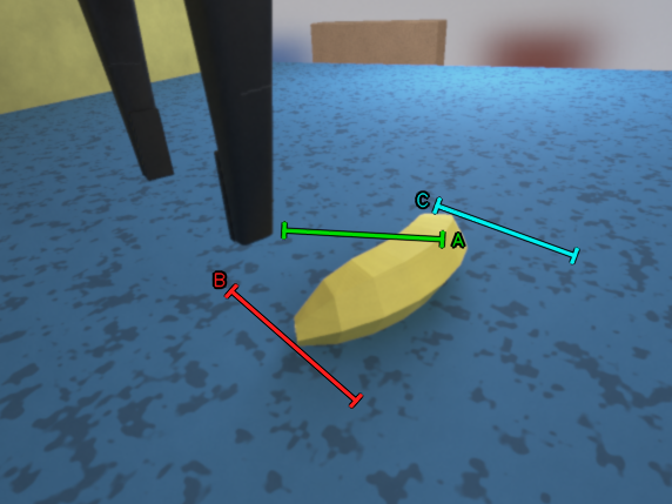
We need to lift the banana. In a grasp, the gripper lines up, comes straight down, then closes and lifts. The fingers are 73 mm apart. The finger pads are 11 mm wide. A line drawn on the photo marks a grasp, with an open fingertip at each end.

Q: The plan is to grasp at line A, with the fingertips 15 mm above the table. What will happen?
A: A finger hits the banana on the way in.
